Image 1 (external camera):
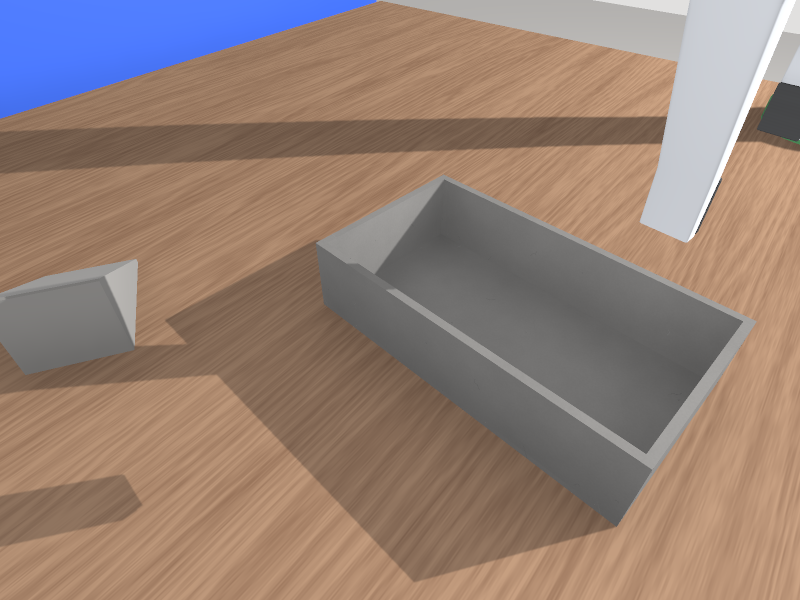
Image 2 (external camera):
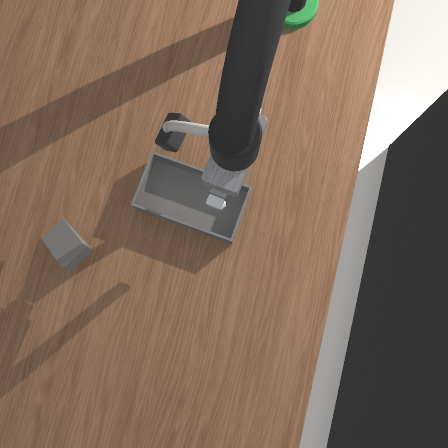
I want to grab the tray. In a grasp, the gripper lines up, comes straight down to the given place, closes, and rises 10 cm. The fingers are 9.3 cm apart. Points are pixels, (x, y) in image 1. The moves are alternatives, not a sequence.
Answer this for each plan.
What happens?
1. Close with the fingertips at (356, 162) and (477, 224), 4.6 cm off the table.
The fingers miss it, and close on air.
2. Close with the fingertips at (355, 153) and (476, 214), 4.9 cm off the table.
The fingers miss it, and close on air.
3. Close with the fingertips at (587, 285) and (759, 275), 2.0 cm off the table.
A finger hits the tray on the way in.
